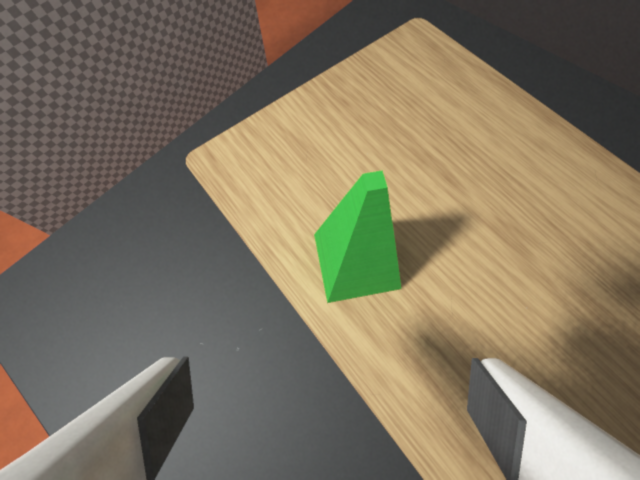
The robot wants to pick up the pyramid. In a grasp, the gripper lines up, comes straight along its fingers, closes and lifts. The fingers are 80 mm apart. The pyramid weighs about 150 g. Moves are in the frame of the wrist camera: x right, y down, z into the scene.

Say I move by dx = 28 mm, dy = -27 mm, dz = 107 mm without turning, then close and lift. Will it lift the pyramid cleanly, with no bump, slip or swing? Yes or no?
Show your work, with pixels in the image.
Open fingertips: (304, 264) and (435, 263)
Their height above the table: 61 mm
Way in: clear.
The fingers overlap it by 3 mm from their tips.
They only catch its edge, so the first finger pushes it aside.
Answer: No
